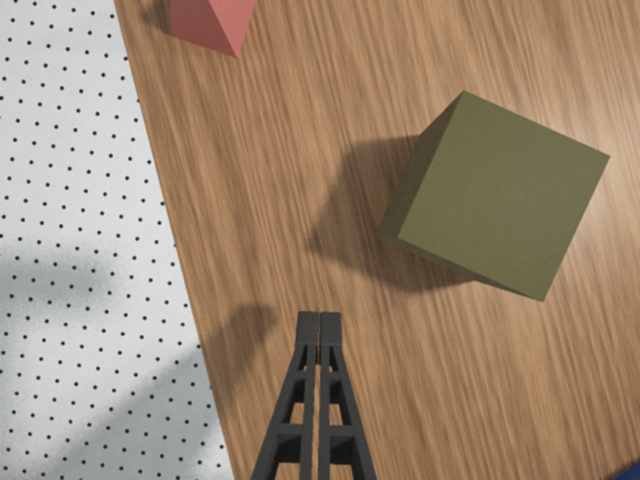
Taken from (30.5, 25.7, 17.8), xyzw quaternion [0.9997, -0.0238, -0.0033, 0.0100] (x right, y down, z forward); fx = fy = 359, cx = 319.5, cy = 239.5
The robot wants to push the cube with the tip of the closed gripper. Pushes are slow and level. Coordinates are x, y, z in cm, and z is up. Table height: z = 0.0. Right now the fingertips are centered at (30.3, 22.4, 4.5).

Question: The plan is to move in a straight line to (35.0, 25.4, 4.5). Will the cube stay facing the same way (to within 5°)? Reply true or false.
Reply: true

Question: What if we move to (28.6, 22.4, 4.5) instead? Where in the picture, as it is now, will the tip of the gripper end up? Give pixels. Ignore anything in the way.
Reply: (275, 324)

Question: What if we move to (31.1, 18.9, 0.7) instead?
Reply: (340, 373)
